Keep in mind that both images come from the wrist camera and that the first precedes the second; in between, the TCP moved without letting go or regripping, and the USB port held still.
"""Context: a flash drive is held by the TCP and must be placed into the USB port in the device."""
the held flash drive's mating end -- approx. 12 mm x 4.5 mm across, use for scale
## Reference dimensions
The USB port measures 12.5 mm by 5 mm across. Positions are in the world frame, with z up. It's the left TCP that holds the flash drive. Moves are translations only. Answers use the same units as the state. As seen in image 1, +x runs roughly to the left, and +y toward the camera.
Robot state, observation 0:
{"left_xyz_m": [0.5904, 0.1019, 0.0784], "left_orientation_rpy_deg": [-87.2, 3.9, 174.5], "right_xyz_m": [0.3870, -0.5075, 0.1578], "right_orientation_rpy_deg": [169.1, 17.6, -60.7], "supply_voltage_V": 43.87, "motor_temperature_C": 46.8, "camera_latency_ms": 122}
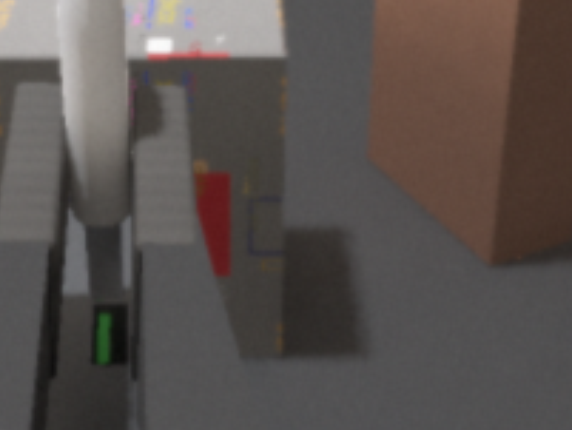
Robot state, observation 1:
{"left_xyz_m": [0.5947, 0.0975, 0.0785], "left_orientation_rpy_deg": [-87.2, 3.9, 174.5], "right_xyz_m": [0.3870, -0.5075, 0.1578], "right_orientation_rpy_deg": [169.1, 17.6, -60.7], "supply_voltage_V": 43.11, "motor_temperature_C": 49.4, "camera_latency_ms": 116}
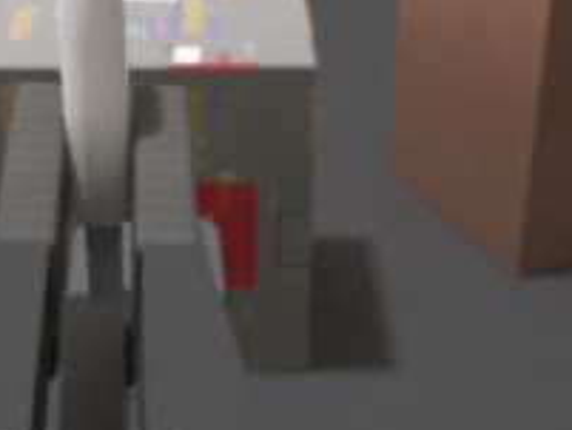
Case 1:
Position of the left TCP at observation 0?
[0.5904, 0.1019, 0.0784]
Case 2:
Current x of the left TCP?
0.5947 m
